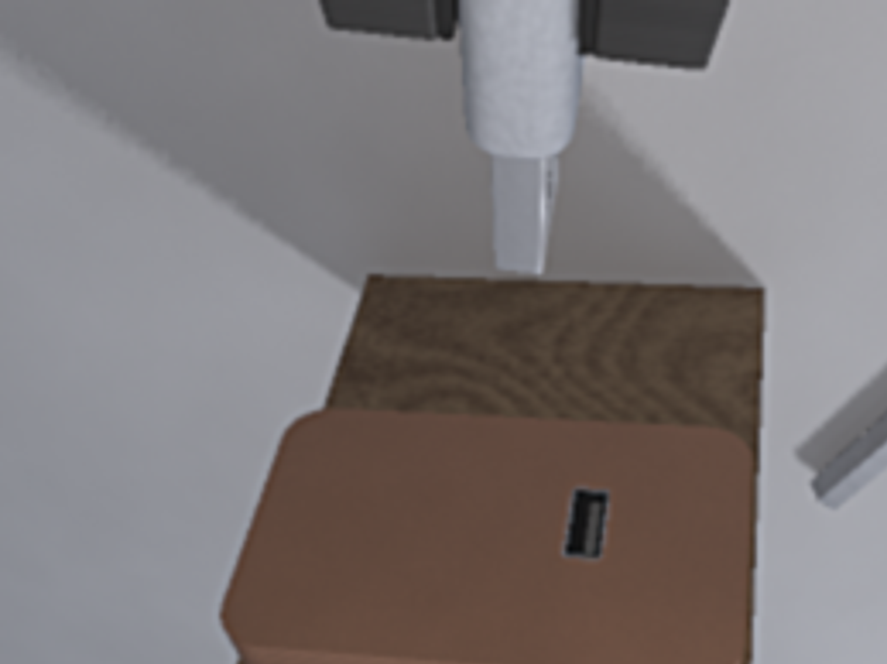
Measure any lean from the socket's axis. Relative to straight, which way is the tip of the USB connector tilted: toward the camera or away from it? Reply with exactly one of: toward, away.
away
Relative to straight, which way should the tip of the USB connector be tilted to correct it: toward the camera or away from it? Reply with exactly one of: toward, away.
toward
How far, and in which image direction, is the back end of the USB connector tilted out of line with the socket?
4° to the right
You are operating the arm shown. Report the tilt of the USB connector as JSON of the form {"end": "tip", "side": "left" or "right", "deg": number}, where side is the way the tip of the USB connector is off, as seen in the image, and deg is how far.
{"end": "tip", "side": "left", "deg": 4}
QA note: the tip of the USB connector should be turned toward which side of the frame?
Right
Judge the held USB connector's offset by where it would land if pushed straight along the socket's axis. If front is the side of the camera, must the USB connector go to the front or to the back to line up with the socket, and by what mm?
To the back, 4.6 mm.
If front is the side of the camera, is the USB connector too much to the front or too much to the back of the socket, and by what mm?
Too much to the front, 4.6 mm.
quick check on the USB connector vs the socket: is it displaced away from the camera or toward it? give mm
toward the camera, 4.6 mm
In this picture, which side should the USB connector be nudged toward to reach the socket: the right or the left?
It should be nudged toward the right.
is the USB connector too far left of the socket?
yes
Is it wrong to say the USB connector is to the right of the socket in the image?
Yes
